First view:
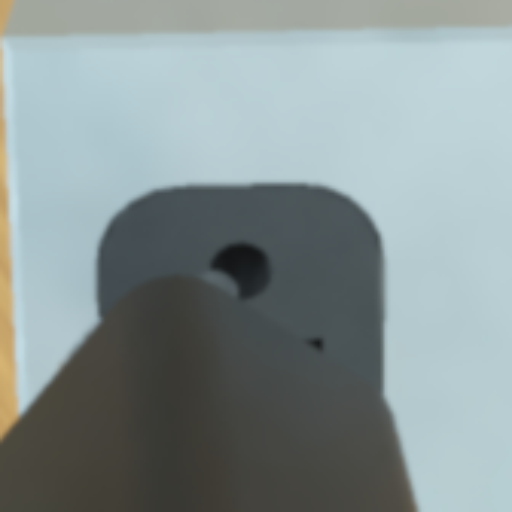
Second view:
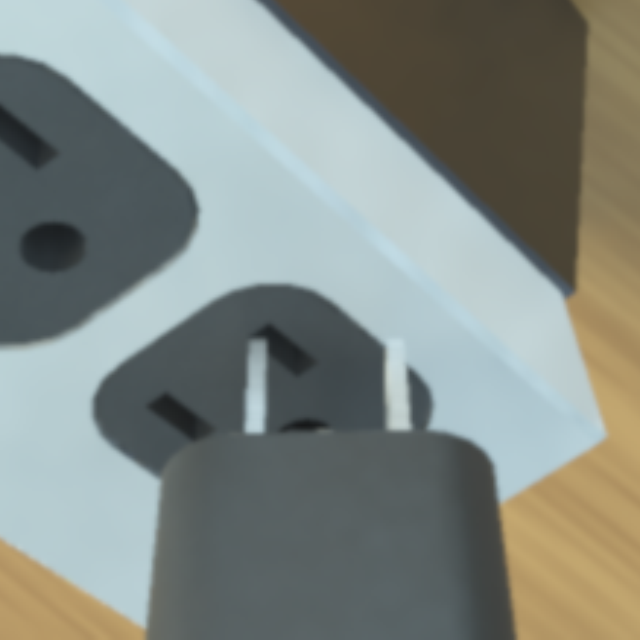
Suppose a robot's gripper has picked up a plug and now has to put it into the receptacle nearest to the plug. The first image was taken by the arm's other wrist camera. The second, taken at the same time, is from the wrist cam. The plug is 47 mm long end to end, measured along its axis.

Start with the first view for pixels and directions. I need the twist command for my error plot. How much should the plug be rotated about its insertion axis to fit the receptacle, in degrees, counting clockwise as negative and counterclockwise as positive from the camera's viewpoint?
39°

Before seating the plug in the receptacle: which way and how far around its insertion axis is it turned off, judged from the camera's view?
clockwise 39°

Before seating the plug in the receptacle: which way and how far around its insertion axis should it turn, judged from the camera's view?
counterclockwise 39°

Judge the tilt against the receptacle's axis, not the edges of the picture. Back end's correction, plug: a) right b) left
b

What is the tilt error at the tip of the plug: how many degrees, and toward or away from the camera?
3° toward the camera

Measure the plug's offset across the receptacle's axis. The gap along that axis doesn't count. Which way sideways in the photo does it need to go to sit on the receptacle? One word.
right

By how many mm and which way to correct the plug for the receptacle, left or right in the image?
7 mm right

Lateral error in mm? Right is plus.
-7 mm

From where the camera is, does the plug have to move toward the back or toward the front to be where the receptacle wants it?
back

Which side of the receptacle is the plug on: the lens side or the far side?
the lens side

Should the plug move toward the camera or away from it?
away
